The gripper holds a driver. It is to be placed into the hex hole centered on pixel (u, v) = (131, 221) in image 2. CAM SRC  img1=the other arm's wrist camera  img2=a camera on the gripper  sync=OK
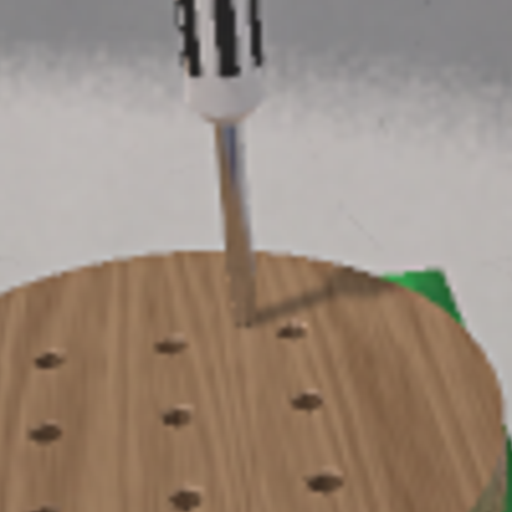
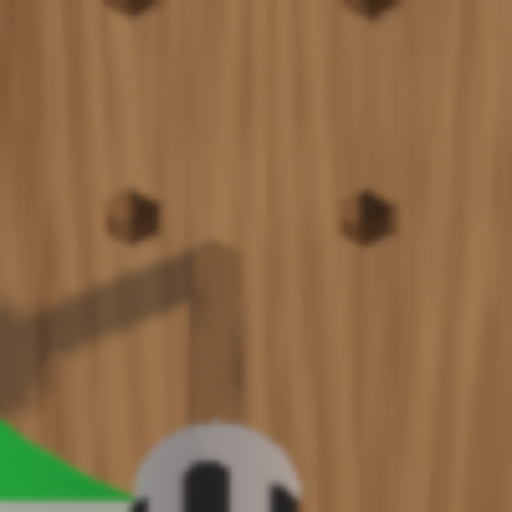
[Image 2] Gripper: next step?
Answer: Swing the driver's tail end 2° toward the camera, pivoting on its tip. Shift the driver 8 mm left and 4 mm toward the camera. Then push it straight in.
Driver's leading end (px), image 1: (245, 321)
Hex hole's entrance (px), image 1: (292, 329)
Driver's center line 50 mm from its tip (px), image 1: (221, 61)
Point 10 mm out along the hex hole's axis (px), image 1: (288, 280)
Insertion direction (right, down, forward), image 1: [0.08, 0.92, 0.37]
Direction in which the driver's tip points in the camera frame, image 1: [0.08, 0.94, 0.34]
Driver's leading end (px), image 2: (218, 264)
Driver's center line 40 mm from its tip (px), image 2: (216, 478)
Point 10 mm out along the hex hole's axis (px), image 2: (128, 263)
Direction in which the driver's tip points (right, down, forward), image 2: [-0.01, -0.30, 0.95]
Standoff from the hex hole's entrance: 0 mm
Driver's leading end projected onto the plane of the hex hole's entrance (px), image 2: (218, 263)
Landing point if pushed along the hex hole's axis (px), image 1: (245, 323)
